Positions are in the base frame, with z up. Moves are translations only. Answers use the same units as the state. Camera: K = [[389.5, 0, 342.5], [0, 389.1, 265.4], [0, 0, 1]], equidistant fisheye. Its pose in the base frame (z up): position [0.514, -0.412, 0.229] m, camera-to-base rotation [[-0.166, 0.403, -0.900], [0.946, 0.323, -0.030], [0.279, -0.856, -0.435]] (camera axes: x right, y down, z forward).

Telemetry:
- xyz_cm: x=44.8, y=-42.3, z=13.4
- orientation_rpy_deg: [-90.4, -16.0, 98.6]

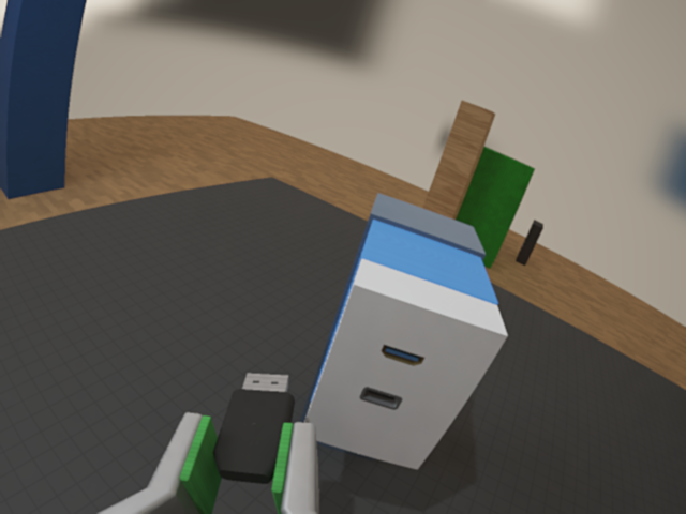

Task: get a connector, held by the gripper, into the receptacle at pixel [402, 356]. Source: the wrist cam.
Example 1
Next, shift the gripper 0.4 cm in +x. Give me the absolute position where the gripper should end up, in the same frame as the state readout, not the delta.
x=45.2, y=-42.3, z=13.4

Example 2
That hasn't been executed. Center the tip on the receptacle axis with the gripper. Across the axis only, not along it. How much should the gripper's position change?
x=0.0, y=3.9, z=2.1
